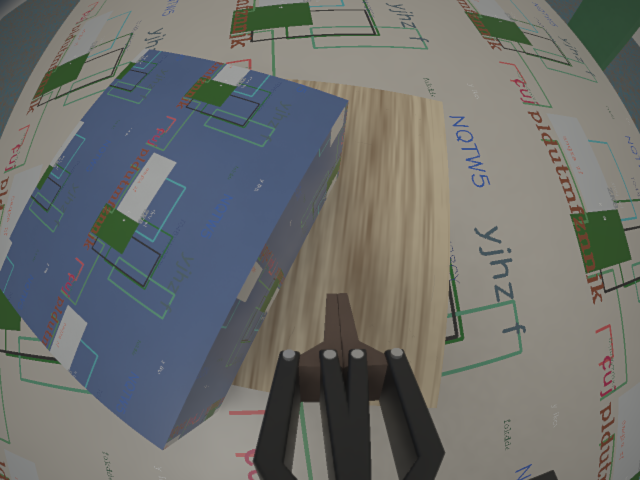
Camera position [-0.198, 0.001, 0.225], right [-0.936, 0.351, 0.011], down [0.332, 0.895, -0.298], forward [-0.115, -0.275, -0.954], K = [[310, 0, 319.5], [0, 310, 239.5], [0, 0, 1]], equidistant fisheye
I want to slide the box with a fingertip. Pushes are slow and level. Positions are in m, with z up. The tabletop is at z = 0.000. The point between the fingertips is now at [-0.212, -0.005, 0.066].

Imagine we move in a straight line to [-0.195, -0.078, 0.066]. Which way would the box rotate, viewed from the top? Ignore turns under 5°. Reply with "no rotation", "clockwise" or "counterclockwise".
counterclockwise

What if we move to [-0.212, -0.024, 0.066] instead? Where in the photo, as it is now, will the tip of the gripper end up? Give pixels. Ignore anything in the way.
[323, 279]

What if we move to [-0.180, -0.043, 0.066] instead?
[254, 265]

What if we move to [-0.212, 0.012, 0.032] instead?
[343, 342]

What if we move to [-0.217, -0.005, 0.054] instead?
[343, 310]

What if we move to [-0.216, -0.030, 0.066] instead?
[326, 266]

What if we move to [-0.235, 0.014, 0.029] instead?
[377, 331]

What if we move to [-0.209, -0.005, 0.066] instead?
[331, 313]

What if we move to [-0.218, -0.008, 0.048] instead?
[343, 306]
